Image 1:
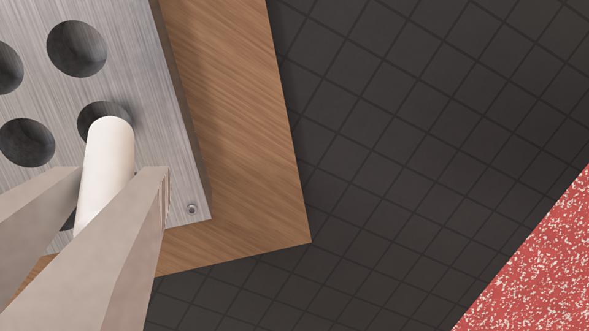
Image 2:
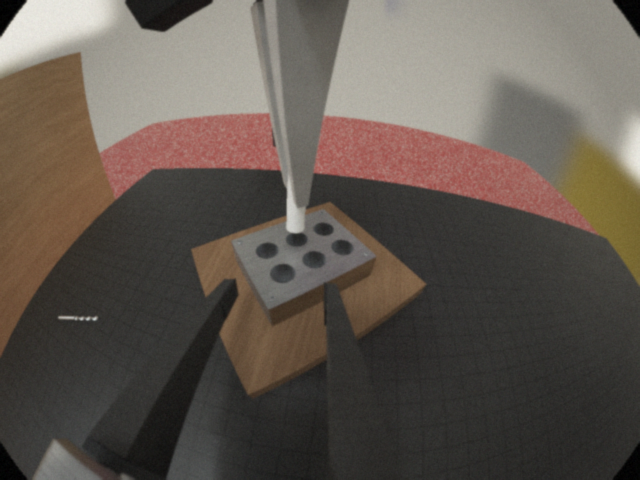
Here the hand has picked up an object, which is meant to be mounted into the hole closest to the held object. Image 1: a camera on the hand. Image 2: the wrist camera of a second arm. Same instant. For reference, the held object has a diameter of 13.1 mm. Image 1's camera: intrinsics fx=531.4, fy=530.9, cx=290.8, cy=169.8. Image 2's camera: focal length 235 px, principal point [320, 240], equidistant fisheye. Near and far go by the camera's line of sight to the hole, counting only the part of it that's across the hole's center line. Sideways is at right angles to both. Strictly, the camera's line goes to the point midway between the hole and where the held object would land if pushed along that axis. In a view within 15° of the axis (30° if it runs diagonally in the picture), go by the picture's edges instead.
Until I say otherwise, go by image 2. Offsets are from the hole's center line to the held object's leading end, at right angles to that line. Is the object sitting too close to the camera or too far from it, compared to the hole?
Too far
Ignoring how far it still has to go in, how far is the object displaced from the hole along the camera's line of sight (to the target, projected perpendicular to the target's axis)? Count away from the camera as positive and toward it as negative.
+3.0 mm
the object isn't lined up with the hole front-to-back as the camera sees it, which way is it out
back, away from the camera
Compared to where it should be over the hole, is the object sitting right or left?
left
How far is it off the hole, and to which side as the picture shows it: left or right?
0.9 mm to the left
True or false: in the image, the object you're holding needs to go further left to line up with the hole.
False
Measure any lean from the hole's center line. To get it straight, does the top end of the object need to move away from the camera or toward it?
Toward
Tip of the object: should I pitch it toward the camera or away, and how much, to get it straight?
Away, 8°
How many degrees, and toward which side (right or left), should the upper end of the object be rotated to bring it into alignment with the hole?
2° to the left
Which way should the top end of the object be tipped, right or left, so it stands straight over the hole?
It should be tipped left.
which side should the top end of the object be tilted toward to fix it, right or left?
left
